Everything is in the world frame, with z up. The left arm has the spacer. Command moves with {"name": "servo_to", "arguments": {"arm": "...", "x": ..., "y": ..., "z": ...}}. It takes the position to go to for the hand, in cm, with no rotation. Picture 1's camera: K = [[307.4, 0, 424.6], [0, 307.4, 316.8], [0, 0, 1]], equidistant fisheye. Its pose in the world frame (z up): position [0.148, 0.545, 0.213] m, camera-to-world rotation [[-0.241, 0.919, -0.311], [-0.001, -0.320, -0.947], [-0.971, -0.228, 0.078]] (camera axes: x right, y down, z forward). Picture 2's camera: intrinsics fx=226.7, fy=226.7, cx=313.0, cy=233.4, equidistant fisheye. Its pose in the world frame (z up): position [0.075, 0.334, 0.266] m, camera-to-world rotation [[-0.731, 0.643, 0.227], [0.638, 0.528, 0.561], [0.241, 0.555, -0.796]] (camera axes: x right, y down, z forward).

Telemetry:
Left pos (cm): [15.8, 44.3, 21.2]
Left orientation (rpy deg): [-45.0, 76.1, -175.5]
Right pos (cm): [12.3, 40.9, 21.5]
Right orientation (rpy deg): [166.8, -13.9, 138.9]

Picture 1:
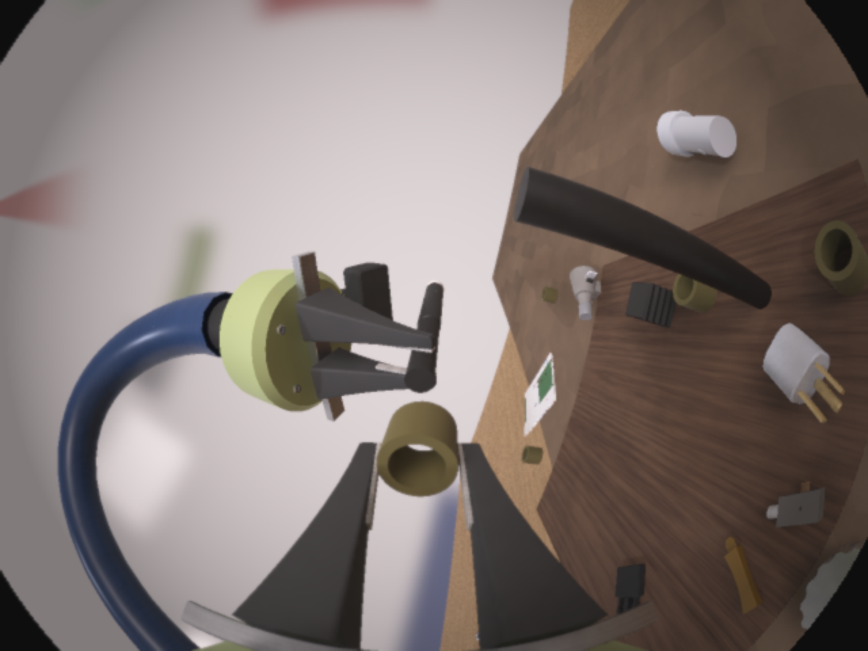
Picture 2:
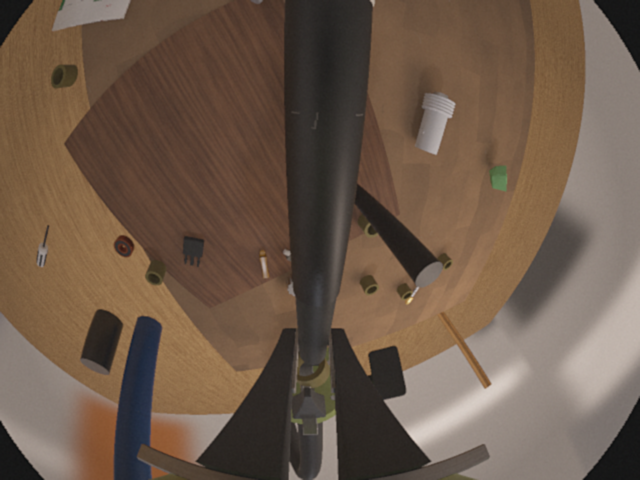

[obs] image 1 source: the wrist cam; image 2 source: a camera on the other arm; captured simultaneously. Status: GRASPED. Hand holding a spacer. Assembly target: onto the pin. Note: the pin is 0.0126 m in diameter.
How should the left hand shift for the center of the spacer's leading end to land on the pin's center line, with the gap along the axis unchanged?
{"name": "servo_to", "arguments": {"arm": "left", "x": 15.6, "y": 44.5, "z": 21.6}}
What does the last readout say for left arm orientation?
[-45.0, 76.1, -175.5]
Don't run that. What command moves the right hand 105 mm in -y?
{"name": "servo_to", "arguments": {"arm": "right", "x": 12.3, "y": 30.4, "z": 21.5}}
